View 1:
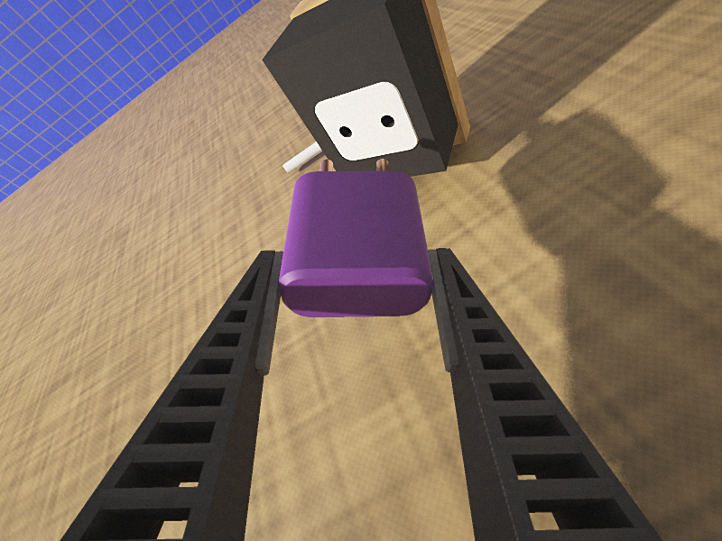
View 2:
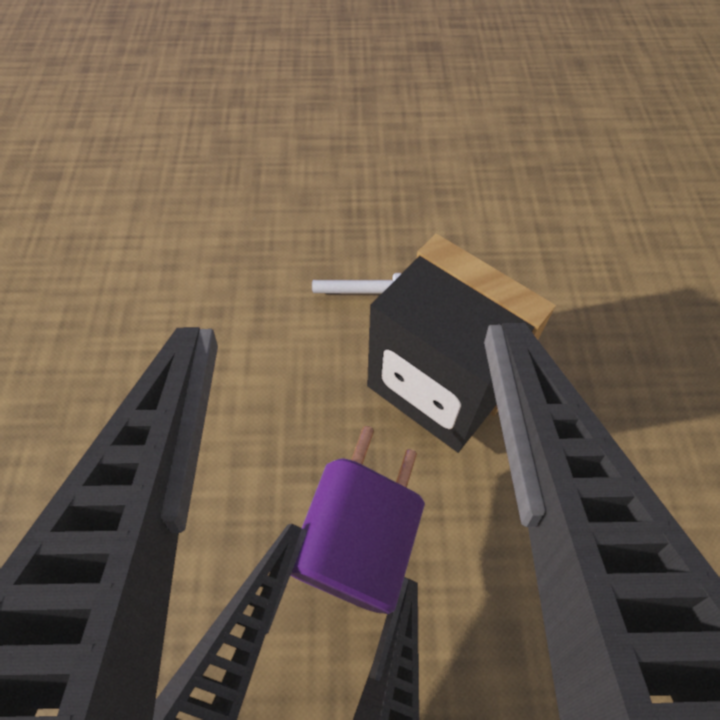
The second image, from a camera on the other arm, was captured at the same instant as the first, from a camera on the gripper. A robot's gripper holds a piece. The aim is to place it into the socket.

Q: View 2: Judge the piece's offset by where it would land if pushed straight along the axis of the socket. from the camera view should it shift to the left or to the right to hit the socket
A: to the left

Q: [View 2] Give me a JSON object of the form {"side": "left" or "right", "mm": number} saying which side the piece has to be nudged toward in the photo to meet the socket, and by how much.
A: {"side": "left", "mm": 4.1}

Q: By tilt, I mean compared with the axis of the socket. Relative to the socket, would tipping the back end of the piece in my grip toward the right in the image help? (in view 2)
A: No

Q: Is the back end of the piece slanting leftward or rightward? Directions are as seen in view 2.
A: It slants rightward.

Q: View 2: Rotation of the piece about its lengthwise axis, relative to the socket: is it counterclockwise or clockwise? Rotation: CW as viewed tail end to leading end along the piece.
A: Clockwise

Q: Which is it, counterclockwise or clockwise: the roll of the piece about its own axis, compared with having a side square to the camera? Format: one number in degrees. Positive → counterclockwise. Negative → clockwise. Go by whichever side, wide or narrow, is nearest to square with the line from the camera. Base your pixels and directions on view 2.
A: -23

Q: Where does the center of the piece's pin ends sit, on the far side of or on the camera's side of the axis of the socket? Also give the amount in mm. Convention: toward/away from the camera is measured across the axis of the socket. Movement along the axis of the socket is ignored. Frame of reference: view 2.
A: 3.1 mm to the camera's side

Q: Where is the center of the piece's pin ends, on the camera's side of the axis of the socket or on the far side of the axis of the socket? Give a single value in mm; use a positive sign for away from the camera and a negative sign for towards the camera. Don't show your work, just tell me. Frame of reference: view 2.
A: -3.1

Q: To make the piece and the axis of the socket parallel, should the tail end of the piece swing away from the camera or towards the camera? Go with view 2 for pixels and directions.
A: Away

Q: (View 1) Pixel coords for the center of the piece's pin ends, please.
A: [354, 163]

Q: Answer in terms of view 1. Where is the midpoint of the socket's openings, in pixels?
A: [365, 126]

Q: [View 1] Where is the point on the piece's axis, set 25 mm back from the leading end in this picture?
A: [355, 212]

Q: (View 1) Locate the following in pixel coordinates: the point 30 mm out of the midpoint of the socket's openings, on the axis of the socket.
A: [340, 183]

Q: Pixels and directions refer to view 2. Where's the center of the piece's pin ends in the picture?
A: [390, 439]

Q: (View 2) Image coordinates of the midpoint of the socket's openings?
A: [418, 390]

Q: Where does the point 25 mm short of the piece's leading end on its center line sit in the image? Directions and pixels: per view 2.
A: [369, 503]

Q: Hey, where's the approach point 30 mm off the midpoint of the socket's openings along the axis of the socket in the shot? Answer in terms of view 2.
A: [370, 446]

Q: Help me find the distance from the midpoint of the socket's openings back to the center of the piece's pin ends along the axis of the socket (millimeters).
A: 23.8

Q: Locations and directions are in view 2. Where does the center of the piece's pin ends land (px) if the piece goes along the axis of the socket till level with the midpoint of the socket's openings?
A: [428, 395]

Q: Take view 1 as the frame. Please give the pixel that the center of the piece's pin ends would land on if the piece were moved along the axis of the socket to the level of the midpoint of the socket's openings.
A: [373, 119]

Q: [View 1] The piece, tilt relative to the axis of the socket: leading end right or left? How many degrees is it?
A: 14° left
